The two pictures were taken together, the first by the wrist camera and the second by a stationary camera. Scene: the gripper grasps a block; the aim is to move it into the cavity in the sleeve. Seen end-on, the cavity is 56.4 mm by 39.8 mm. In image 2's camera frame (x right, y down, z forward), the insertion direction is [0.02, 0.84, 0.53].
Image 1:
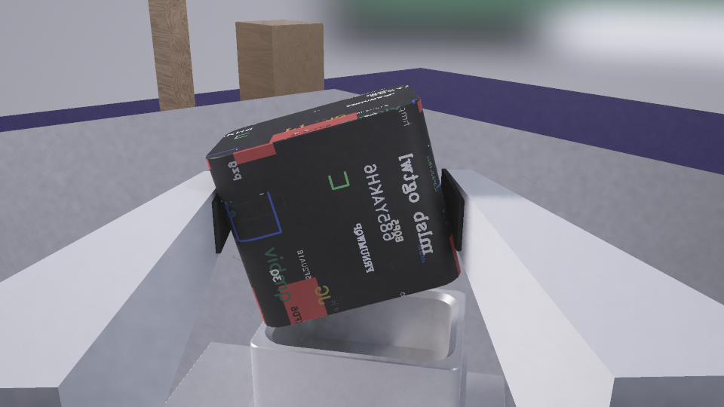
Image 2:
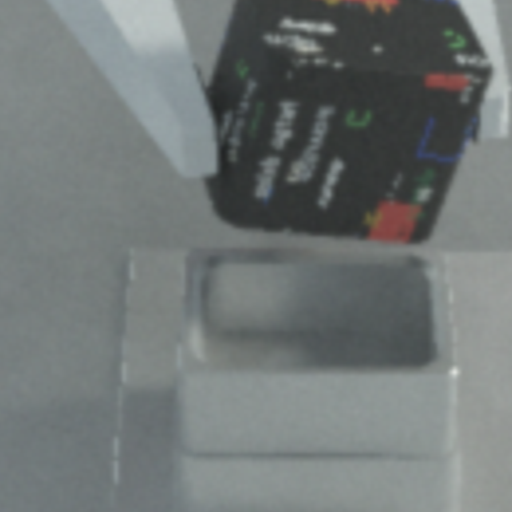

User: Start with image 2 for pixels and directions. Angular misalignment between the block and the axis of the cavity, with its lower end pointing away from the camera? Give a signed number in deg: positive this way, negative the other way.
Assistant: -1
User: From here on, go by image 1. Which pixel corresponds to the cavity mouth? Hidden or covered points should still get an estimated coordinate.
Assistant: (365, 316)
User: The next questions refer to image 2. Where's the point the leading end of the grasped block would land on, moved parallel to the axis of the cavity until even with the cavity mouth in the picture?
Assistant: (309, 264)
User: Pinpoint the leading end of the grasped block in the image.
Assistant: (310, 187)
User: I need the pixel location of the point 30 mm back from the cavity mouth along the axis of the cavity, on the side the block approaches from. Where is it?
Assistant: (318, 208)
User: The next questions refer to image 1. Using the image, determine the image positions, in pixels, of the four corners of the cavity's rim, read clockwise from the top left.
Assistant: (300, 281), (453, 295), (447, 360), (264, 339)
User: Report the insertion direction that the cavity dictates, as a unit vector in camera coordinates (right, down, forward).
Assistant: [0.00, 0.94, 0.35]
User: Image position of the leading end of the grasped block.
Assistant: (360, 276)
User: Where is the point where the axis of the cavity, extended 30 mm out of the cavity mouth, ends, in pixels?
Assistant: (366, 233)
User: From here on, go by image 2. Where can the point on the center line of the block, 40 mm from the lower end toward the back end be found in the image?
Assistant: (357, 51)
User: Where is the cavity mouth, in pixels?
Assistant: (316, 308)
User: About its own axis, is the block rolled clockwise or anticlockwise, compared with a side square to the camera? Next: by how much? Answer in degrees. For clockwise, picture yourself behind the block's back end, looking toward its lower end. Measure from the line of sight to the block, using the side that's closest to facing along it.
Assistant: anticlockwise, 25°
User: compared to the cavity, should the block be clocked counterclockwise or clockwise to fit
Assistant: clockwise
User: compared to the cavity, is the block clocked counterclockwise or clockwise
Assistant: counterclockwise
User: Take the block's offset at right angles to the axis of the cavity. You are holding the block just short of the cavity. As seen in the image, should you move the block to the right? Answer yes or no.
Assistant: Yes
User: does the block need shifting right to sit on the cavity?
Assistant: yes
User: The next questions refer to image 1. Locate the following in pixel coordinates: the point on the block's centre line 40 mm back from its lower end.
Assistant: (322, 147)
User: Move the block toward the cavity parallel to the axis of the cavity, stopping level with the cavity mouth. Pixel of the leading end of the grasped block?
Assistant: (359, 345)
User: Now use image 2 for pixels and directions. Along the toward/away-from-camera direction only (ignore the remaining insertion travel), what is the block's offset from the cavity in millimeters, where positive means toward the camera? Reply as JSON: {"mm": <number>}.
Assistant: {"mm": -17.2}
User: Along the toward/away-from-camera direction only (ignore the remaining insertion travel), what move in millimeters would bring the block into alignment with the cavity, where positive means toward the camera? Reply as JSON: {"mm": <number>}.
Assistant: {"mm": 17.2}
